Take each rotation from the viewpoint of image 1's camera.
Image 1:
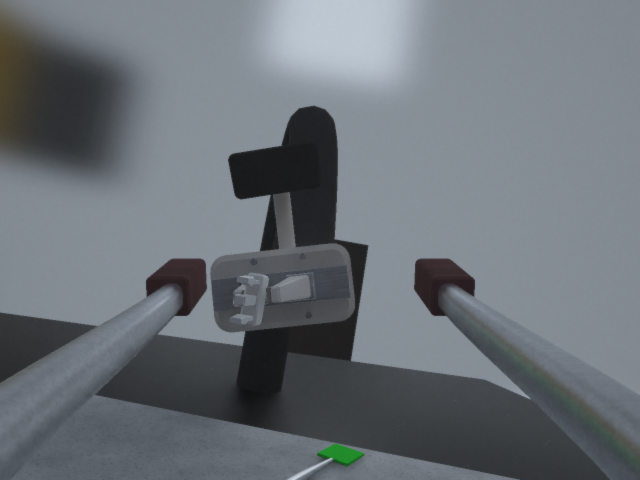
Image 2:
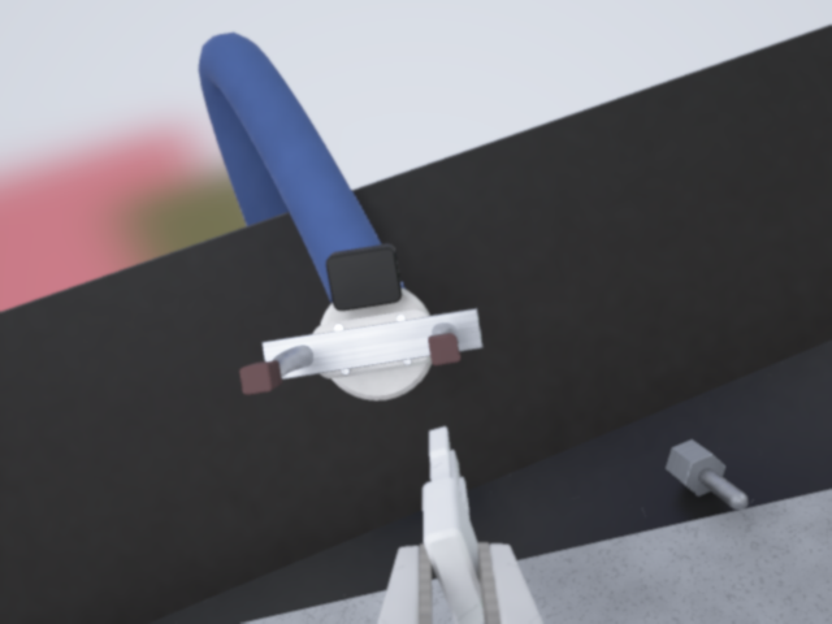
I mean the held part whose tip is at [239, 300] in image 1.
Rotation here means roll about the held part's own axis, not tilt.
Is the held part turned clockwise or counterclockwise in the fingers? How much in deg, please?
15.3° clockwise
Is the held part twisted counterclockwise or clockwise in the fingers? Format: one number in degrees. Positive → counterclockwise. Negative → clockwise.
-15.3
